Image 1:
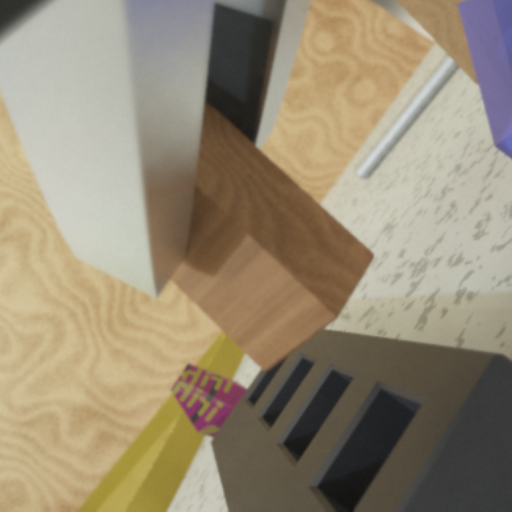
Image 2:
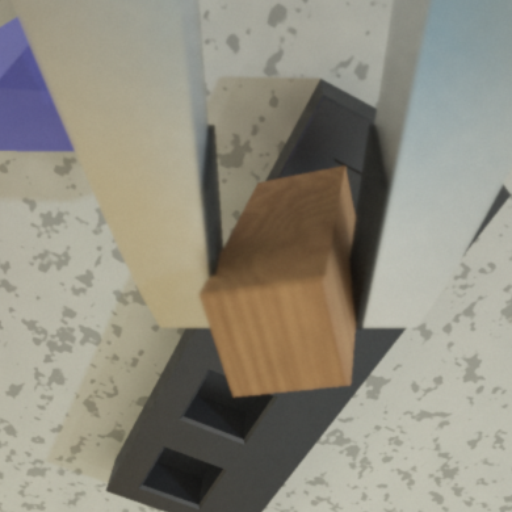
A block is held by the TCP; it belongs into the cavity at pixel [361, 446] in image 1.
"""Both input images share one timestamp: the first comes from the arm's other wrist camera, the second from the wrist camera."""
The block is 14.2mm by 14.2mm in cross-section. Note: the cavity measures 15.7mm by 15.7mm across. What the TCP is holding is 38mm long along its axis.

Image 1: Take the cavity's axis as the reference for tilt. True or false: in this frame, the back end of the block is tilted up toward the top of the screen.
True
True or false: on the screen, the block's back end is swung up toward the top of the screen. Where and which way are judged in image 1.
True
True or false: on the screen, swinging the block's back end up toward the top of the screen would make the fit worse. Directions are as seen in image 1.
True
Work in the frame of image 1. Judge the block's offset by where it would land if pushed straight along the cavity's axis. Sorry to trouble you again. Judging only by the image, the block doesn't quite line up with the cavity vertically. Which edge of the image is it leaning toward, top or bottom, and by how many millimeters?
Top, 10.2 mm
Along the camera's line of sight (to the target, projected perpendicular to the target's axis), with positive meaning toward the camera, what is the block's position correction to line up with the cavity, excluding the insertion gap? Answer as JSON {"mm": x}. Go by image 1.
{"mm": -1.7}
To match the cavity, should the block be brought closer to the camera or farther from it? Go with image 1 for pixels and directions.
Farther
